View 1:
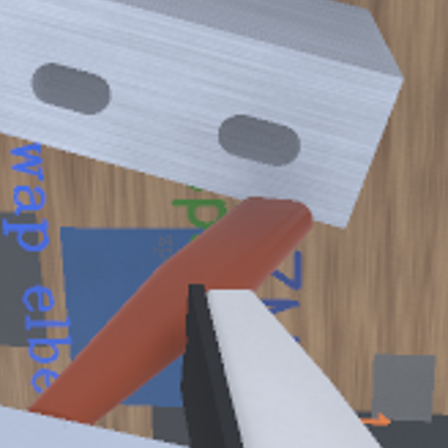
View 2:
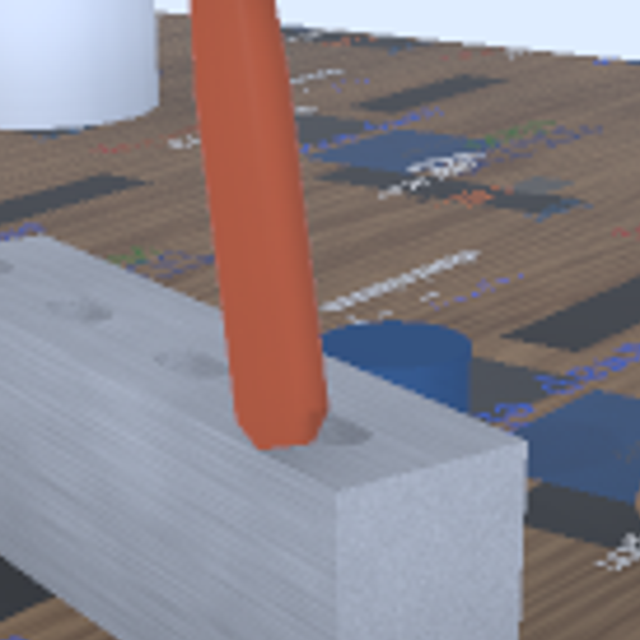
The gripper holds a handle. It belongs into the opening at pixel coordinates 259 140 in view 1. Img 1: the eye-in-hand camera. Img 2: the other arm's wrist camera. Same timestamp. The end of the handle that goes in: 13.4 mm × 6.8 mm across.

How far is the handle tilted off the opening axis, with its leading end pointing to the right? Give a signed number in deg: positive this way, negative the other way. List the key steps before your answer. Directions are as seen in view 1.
Leading end at (280, 211)
50 mm back along its center line: (184, 300)
If it were straight, that would be at (301, 384)
The difference has a component of 107.2 px to the left
At about 7.6 px/mm, that's 107.2 / 7.6 = 14.1 mm
Its rear end leans asin(14.1 / 50) = 16° that way, so its leading end points to the right
Final answer: 16
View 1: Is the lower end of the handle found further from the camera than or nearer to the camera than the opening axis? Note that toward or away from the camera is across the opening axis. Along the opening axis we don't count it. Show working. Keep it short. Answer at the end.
View 1: leading end at (280, 211), opening at (259, 140)
View 2: leading end at (286, 446), opening at (327, 428)
Let g be the gap along the axis, d the offset away from view 1's camera, and s the offset to the right in view 1
s ≈ 2.4 mm
In view 1 it looks 13.0 mm out along the axis: 0.39 g + 0.92 d - 0.02 s = 13.0
In view 2 it looks -2.3 mm out along the axis: 0.94 g - 0.28 d - 0.18 s = -2.3
Solving: g = 2.0 mm, d = 13.3 mm
Final answer: further
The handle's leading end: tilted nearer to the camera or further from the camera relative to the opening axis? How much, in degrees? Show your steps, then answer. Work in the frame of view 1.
Leading end at (280, 211)
50 mm back along its center line: (184, 300)
If it were straight, that would be at (301, 384)
The difference has a component of 74.2 px nearer to the camera
At about 6.43 px/mm, that's 74.2 / 6.43 = 11.5 mm
Its rear end leans asin(11.5 / 50) = 13° that way, so its leading end points further from the camera
Final answer: further, 13 degrees
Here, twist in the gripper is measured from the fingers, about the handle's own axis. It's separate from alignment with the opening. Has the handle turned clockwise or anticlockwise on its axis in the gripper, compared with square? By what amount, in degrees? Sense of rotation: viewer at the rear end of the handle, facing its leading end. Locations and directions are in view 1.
anticlockwise, 2 degrees
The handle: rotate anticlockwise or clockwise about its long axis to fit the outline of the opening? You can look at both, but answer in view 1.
clockwise
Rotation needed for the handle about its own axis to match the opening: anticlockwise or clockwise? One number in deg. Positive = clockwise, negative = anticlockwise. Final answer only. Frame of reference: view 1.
18
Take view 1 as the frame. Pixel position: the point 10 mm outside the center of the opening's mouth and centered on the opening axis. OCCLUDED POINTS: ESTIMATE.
(261, 163)
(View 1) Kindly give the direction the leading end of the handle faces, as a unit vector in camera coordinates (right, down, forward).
[0.47, -0.13, 0.87]
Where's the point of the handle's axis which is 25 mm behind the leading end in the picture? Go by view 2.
(261, 246)
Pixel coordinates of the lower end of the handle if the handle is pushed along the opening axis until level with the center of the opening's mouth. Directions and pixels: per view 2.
(286, 461)
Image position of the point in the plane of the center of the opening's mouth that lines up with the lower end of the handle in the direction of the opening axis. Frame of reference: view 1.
(279, 206)
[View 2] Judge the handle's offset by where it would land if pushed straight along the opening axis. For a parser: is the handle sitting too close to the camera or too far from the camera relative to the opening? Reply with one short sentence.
It is too close to the camera.
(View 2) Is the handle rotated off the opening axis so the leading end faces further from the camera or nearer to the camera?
nearer
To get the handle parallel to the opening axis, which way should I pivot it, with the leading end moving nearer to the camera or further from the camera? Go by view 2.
further
